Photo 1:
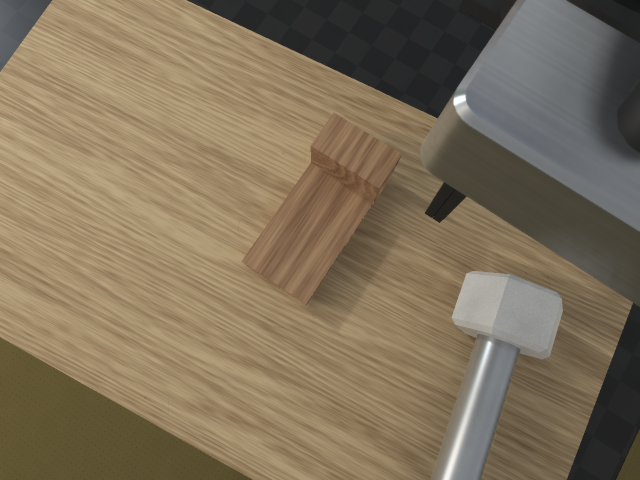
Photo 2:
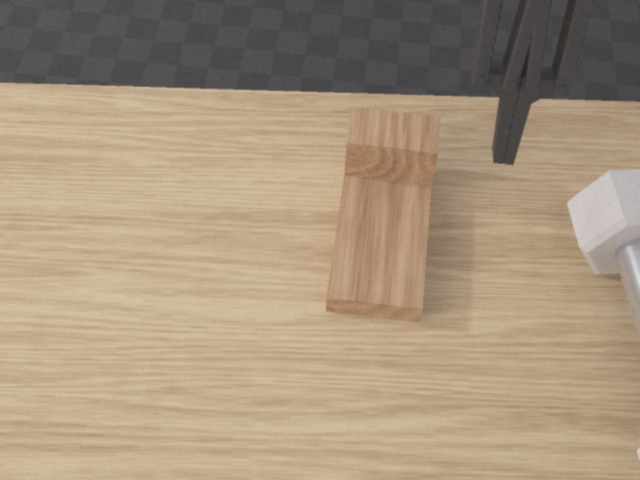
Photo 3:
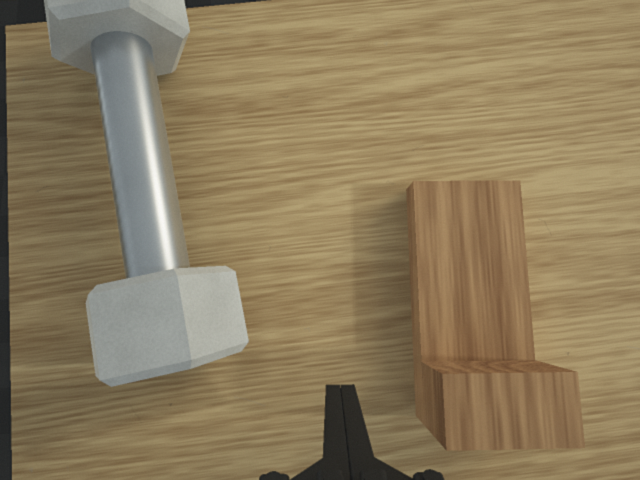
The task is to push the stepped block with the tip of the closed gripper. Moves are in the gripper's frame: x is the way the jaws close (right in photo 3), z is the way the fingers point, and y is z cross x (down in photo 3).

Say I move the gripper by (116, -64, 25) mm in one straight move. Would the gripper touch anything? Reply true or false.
true

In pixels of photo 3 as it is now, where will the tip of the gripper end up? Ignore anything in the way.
(629, 221)

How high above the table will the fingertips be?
30 mm

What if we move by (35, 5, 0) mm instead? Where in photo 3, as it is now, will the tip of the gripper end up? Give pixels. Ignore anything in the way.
(432, 415)

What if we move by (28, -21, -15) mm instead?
(431, 376)

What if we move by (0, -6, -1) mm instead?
(340, 392)

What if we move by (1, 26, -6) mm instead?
(342, 475)
